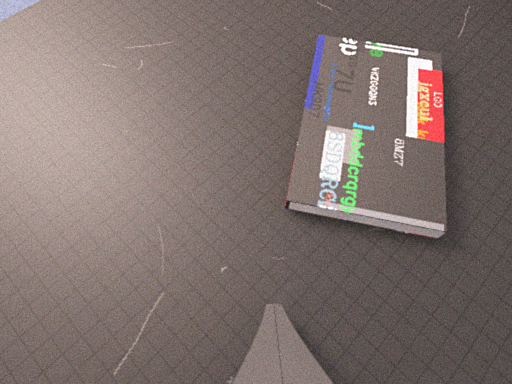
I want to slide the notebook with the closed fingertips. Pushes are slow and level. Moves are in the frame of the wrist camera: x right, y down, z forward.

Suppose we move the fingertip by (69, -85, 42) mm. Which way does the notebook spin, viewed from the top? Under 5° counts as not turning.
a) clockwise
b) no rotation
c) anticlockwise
c
